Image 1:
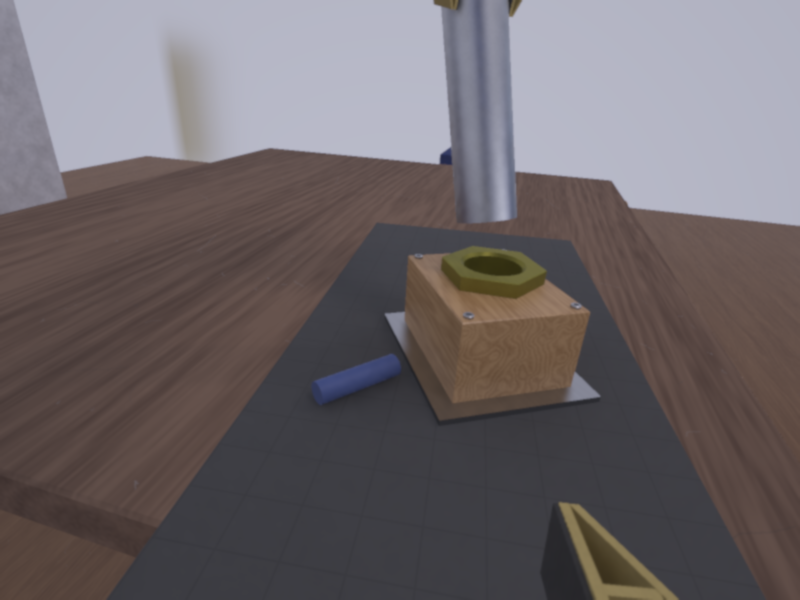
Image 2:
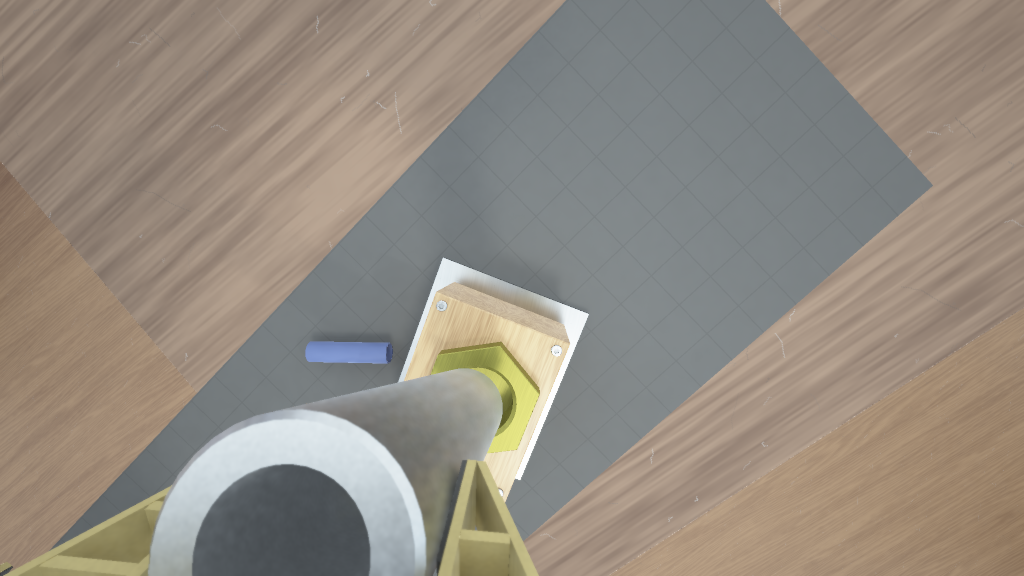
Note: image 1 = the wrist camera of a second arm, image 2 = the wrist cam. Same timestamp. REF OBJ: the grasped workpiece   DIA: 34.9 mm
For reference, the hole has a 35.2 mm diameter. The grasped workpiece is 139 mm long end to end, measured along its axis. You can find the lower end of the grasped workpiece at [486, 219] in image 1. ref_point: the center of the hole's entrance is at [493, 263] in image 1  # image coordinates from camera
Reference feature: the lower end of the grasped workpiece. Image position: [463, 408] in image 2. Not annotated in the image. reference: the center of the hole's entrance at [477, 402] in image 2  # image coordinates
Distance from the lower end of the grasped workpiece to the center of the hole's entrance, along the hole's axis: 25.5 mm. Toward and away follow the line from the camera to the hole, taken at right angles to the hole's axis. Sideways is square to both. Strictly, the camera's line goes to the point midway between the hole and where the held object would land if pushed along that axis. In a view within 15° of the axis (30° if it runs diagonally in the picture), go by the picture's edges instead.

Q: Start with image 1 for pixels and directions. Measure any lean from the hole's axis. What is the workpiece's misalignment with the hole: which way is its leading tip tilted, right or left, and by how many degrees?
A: Right, 11 degrees
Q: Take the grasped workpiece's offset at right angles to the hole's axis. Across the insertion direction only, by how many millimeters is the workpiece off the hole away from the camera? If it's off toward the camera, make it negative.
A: +2.8 mm
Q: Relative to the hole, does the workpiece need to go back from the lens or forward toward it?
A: Forward toward the lens, 2.8 mm.
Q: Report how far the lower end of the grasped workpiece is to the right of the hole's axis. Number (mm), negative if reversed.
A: -7.6
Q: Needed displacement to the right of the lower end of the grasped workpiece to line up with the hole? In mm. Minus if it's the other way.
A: 7.6
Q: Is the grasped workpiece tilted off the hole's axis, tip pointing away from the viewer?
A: no
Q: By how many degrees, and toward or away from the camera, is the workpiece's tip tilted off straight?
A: 10 degrees, toward the camera.
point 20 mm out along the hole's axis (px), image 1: [498, 231]
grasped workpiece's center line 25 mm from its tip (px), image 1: [483, 175]
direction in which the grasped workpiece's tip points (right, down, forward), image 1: [0.10, 0.97, 0.24]
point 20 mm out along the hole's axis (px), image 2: [471, 419]
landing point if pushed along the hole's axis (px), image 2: [471, 388]
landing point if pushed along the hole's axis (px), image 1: [480, 260]
